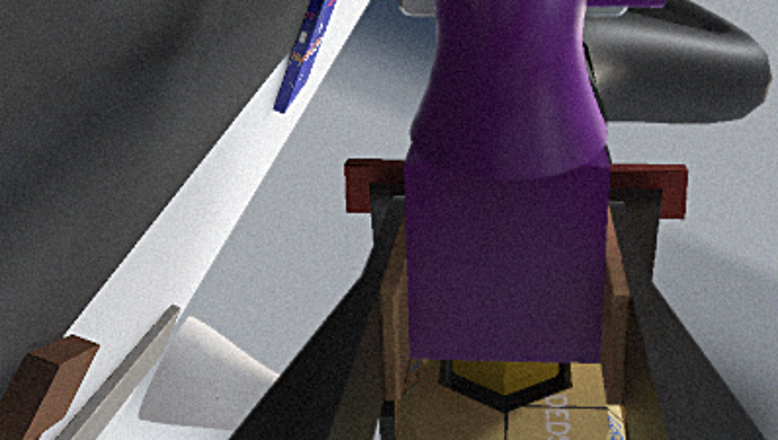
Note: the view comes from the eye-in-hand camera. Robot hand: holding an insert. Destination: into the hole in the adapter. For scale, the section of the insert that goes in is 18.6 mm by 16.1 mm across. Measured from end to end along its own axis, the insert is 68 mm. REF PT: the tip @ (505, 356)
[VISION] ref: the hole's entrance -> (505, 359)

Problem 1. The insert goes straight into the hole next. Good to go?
Yes. It's lined up and straight, so push it straight in.
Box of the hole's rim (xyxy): [444, 321, 566, 405]
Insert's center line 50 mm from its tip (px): (509, 52)
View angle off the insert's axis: 53°
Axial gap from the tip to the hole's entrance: 0.7 mm
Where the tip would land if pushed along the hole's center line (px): (505, 359)
